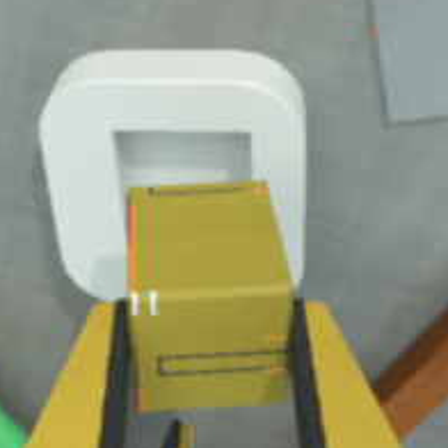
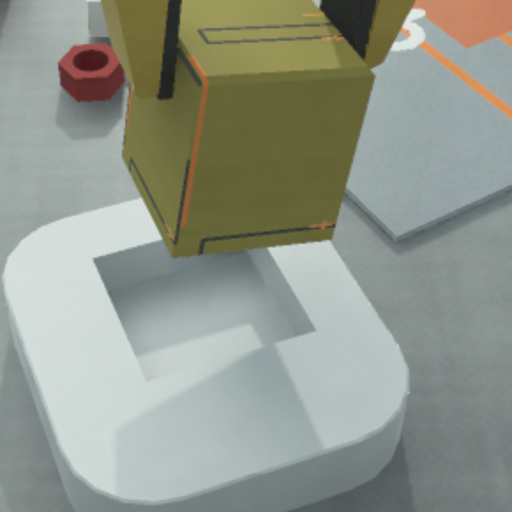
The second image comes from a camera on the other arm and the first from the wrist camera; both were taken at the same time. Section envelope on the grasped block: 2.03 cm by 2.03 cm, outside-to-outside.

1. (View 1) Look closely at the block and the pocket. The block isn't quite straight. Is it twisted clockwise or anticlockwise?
clockwise

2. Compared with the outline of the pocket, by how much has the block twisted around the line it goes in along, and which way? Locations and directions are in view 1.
Clockwise, 2°.

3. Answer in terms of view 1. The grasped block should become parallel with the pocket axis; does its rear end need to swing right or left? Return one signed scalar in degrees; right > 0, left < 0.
-9

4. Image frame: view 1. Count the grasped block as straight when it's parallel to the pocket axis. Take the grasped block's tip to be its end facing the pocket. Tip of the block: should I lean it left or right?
Right.

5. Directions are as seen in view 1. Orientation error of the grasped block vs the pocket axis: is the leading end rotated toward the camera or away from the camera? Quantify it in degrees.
away, 5°

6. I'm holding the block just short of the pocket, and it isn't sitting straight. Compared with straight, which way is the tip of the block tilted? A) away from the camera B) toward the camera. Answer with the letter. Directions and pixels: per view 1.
A

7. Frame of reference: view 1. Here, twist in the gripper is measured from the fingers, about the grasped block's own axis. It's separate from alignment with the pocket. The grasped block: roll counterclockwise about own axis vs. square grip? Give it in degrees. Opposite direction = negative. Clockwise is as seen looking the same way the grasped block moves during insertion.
0

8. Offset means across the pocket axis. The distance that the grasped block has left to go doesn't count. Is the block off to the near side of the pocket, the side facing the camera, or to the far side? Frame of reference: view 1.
near

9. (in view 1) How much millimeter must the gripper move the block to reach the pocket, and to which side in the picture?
3.3 mm to the left

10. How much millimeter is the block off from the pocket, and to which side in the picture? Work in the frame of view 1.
3.3 mm to the right
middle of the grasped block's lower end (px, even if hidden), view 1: (197, 236)
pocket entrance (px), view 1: (184, 187)
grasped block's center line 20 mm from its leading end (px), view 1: (209, 331)
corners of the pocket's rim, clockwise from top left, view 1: (111, 129), (251, 132), (253, 241), (125, 236)
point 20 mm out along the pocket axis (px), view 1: (169, 271)
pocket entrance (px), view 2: (200, 293)
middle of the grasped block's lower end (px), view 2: (223, 202)
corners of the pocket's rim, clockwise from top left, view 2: (92, 258), (248, 216), (316, 330), (146, 381)
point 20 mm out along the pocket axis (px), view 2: (199, 177)
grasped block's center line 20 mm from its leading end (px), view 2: (249, 59)
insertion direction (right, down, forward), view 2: [0.01, 0.70, 0.71]
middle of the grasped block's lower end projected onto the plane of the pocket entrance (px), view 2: (222, 278)
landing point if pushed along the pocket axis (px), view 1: (205, 181)
